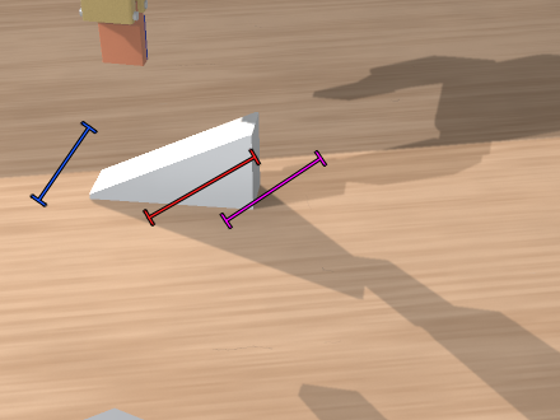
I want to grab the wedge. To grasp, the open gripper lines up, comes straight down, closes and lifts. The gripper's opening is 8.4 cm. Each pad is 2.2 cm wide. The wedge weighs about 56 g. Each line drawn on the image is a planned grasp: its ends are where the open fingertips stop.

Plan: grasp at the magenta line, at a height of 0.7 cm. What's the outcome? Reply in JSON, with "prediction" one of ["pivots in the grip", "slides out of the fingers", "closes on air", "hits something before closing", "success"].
{"prediction": "slides out of the fingers"}
